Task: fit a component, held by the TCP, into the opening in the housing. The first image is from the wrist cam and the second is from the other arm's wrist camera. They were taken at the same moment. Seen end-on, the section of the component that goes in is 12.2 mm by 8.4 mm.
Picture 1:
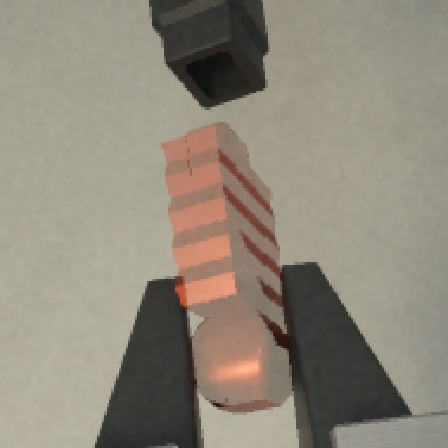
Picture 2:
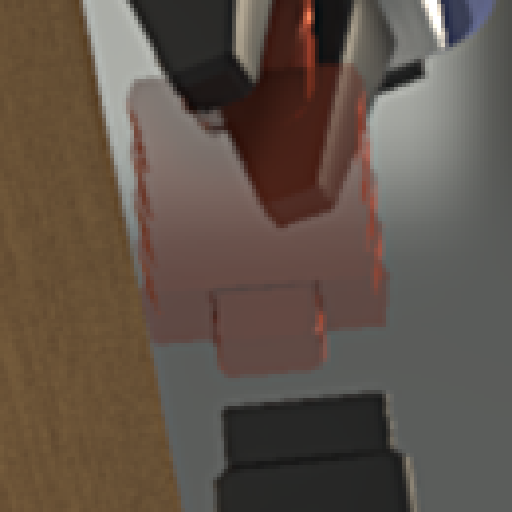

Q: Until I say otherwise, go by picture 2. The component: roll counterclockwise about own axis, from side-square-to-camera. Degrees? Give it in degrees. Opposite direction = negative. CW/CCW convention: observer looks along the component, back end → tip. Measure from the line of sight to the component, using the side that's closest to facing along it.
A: 0.0
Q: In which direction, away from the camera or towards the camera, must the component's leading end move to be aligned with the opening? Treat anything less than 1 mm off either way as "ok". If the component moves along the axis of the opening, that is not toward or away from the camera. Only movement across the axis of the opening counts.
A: Towards
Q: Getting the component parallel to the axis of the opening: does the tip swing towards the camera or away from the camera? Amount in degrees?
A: 0.0°
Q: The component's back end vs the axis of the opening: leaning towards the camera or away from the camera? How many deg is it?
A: 0.0°
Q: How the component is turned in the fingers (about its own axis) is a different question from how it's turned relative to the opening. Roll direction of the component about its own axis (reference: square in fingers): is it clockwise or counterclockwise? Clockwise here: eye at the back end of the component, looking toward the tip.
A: Counterclockwise
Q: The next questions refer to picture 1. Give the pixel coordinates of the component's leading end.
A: (217, 141)
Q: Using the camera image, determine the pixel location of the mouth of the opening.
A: (218, 76)
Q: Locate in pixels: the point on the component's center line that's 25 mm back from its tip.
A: (232, 268)
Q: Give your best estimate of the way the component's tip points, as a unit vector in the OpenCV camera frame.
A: [-0.12, -0.97, 0.23]
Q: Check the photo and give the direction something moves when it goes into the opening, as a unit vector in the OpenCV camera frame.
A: [-0.13, -0.97, 0.21]
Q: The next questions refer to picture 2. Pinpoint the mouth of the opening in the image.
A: (305, 428)
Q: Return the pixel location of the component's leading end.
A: (271, 356)
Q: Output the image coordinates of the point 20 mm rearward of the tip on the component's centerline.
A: (256, 203)
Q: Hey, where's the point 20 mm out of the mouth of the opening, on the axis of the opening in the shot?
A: (286, 267)
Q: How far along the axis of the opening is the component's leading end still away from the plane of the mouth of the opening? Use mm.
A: 11 mm
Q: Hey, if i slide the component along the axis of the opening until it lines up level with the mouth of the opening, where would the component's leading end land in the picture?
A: (281, 442)
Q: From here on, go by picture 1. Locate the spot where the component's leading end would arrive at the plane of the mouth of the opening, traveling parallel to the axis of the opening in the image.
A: (210, 89)
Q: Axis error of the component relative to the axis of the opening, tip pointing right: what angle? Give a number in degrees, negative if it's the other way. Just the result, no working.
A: 0.3
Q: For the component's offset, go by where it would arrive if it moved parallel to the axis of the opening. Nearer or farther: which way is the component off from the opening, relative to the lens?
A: Farther
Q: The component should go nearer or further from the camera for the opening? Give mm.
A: Nearer, 4 mm.
